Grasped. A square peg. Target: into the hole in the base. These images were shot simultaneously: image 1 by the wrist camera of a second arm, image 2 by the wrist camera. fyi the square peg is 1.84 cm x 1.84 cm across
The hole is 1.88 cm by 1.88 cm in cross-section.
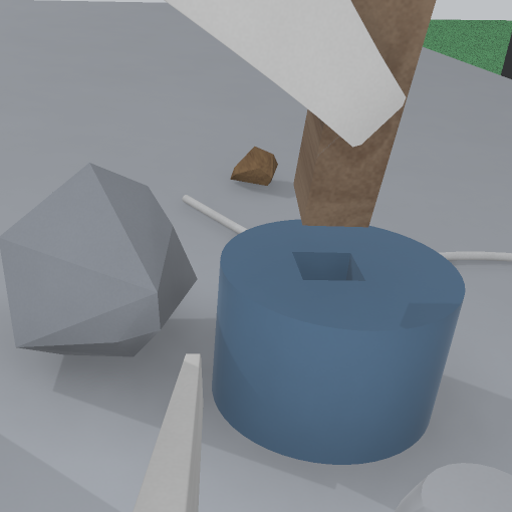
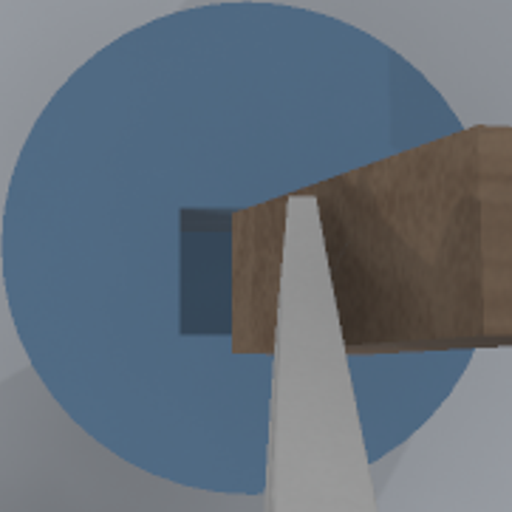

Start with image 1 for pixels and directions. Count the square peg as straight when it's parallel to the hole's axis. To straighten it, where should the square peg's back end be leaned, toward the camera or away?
It should be leaned away from the camera.

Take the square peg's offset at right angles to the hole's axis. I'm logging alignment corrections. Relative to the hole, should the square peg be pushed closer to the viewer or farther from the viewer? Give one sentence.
It should be pushed farther from the viewer.

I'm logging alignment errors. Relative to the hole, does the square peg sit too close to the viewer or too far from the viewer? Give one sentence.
It sits too close to the viewer.

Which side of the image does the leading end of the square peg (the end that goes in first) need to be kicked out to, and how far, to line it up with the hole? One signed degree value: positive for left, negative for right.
-4°

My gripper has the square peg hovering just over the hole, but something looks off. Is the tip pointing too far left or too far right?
Too far left.

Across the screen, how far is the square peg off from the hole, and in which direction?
2 mm to the left

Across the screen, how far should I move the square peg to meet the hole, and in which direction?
2 mm to the right

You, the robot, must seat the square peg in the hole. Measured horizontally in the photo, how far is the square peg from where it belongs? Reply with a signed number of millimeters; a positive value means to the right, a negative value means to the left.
-2 mm
